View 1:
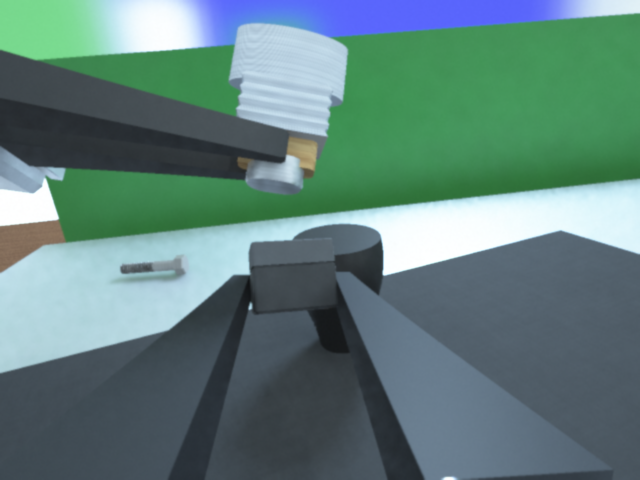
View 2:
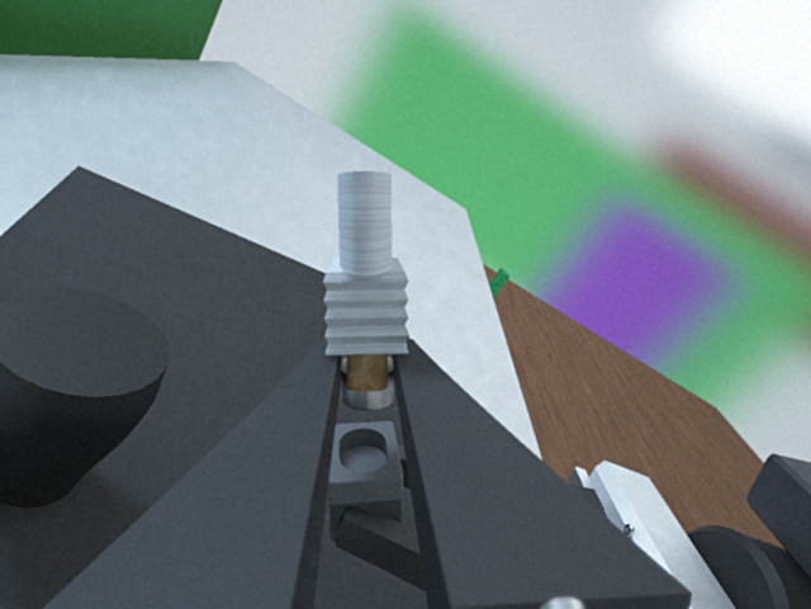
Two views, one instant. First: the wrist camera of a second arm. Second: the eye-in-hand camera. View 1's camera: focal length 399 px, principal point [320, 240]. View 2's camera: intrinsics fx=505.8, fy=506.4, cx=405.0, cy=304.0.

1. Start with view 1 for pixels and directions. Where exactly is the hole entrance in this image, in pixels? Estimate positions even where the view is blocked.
[288, 245]
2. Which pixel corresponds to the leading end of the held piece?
[273, 186]
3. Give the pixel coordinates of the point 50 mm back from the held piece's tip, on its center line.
[289, 74]
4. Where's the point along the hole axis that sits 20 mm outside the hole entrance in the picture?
[284, 195]
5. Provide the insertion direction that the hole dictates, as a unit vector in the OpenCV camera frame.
[0.09, 0.98, -0.18]
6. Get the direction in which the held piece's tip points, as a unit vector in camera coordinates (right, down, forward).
[-0.10, 0.97, -0.22]
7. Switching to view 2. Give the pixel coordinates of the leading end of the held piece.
[367, 396]
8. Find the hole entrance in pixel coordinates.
[363, 449]
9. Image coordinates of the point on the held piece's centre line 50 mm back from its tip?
[365, 234]
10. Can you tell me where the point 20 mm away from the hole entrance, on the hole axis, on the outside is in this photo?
[362, 398]
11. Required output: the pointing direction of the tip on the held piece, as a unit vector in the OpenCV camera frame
[0.00, 0.98, 0.20]
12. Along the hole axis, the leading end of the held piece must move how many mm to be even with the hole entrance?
23.4 mm
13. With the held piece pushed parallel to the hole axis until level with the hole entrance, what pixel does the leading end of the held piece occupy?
[368, 457]
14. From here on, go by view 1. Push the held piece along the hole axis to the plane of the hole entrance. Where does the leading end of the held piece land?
[278, 245]
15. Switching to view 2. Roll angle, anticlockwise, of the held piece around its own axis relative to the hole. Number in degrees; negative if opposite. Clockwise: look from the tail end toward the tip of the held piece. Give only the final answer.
-3
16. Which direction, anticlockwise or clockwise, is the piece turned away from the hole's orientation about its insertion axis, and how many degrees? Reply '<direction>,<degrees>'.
clockwise,3
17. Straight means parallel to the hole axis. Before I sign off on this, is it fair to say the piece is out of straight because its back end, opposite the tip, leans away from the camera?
Yes
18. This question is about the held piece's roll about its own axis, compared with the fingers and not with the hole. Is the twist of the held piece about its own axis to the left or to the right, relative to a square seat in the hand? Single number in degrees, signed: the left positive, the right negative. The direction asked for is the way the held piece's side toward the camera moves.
0
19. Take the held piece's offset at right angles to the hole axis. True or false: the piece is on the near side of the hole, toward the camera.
True
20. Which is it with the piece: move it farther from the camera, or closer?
Move it farther from the camera, 4.1 mm.
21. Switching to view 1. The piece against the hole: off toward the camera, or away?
toward the camera
